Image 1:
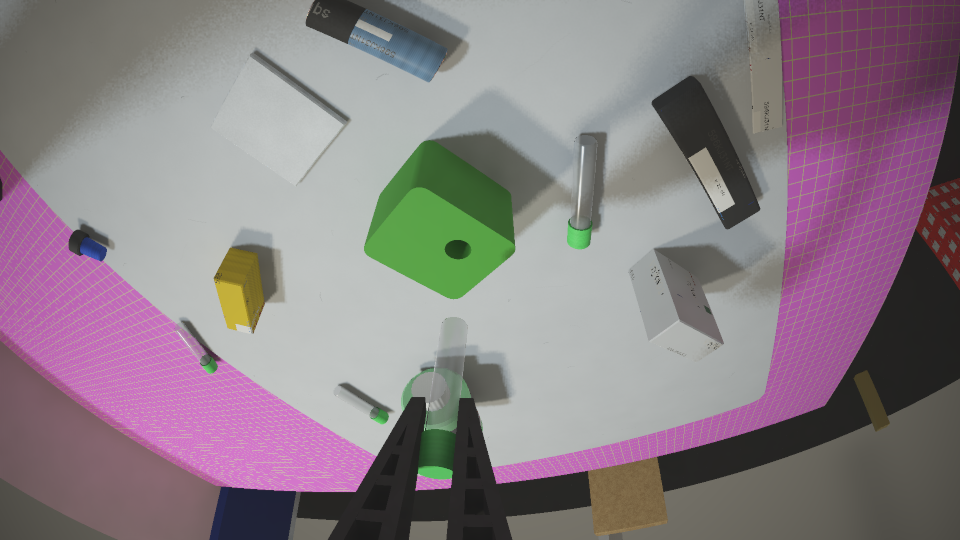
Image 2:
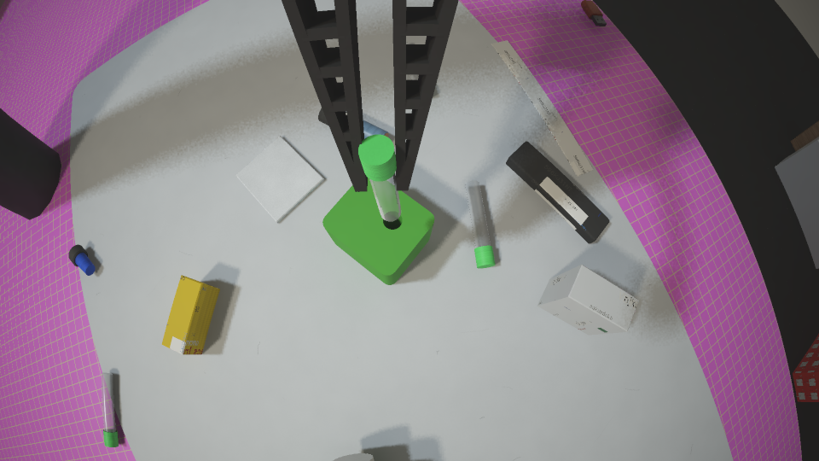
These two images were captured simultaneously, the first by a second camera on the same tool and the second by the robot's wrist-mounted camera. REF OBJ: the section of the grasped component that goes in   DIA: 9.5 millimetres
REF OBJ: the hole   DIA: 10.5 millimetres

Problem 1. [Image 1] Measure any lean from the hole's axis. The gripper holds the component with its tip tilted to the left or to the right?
The tip is tilted to the right.
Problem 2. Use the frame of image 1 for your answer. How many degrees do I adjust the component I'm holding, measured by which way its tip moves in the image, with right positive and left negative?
-3°
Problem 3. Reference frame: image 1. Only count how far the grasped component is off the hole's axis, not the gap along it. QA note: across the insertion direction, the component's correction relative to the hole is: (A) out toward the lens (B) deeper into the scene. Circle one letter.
A
